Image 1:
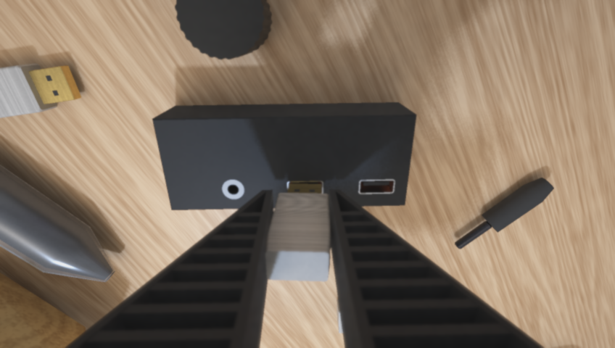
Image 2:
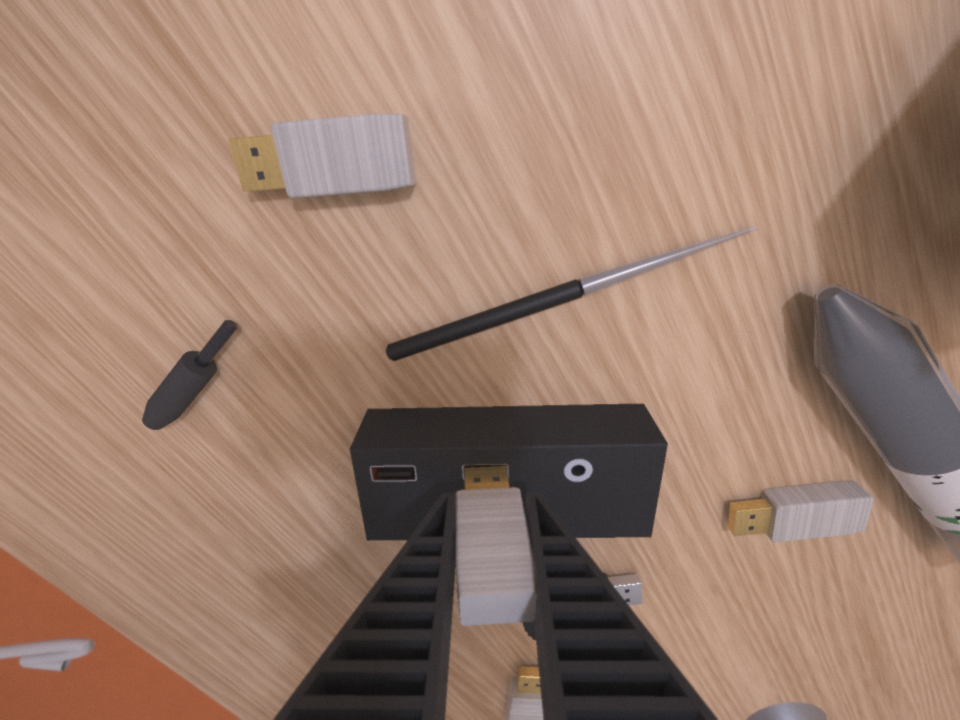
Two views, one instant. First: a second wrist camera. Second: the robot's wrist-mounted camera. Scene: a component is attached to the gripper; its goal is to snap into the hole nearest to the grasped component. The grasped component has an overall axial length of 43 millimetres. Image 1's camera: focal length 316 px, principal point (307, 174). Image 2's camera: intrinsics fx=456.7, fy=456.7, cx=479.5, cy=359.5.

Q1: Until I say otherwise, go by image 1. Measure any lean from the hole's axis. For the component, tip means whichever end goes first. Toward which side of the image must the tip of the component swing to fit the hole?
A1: Left
